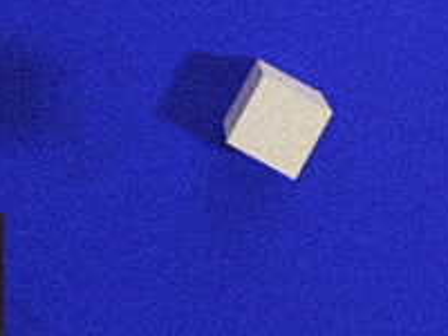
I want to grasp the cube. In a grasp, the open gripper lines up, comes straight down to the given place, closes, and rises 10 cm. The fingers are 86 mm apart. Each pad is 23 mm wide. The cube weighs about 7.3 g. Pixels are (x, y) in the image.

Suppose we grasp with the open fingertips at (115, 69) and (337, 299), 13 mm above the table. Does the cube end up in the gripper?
No
